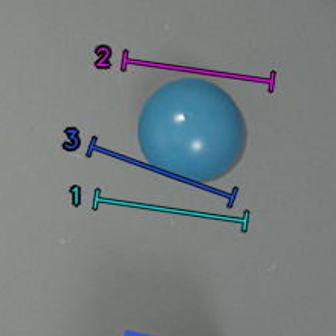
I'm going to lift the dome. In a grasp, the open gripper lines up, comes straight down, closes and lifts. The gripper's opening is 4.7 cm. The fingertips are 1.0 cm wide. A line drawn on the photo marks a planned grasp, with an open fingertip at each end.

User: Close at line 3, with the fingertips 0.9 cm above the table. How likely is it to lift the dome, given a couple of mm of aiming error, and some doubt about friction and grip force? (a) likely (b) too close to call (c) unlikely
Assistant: c
